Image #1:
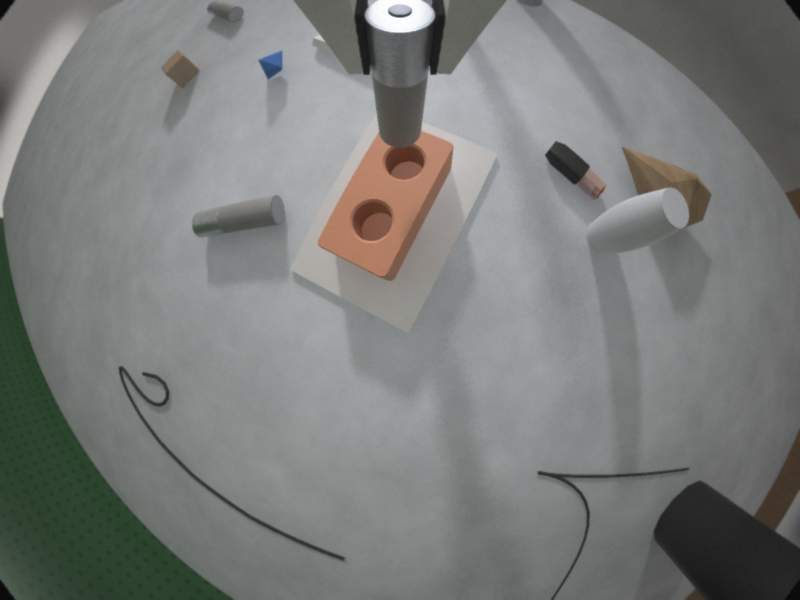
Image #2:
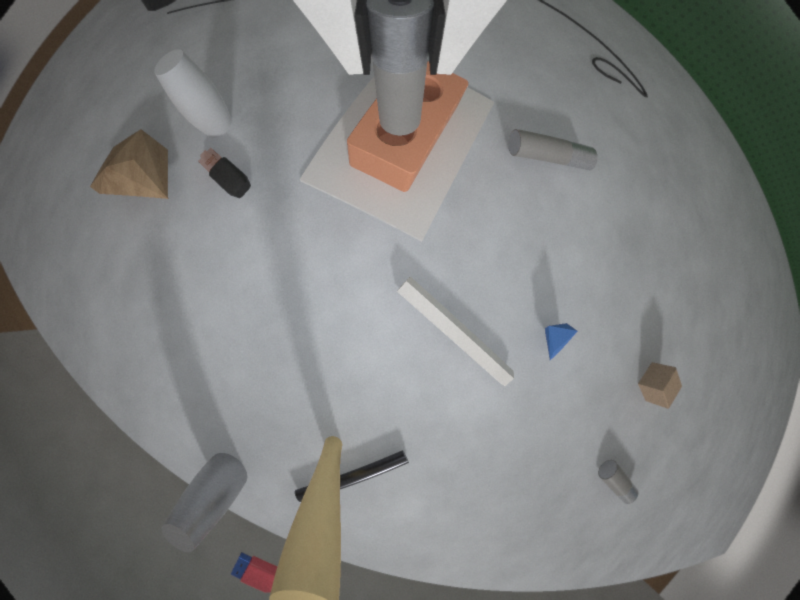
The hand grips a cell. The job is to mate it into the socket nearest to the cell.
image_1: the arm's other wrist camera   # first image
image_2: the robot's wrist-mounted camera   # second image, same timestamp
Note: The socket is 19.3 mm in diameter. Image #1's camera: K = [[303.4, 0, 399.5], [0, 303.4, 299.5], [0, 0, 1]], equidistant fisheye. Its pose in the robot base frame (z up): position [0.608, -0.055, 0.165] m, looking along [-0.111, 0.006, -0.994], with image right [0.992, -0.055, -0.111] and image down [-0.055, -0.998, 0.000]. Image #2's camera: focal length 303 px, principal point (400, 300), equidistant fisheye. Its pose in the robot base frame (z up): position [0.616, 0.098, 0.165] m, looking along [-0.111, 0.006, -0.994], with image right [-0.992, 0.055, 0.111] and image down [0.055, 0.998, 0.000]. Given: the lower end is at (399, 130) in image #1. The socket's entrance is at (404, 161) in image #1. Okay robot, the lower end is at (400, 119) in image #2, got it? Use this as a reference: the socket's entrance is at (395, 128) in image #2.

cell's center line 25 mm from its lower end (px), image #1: (399, 96)
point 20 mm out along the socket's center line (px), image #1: (399, 141)
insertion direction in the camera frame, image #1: [0.11, 0.00, 0.99]
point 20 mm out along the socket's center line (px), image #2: (400, 106)
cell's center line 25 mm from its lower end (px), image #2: (400, 84)
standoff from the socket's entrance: 18.4 mm
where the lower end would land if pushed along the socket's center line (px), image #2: (395, 138)
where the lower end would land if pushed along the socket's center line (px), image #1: (404, 149)
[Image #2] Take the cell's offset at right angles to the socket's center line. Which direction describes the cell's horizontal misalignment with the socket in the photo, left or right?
Right
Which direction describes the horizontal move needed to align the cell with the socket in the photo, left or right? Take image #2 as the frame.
Left
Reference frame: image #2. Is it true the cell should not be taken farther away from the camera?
No
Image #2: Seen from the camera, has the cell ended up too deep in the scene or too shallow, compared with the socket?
Too shallow
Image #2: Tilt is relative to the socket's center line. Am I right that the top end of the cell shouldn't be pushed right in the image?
No
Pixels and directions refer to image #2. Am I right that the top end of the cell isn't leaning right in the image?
Yes
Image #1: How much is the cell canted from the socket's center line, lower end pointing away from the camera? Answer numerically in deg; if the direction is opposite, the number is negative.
1
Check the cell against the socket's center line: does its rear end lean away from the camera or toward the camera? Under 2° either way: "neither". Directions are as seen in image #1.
neither
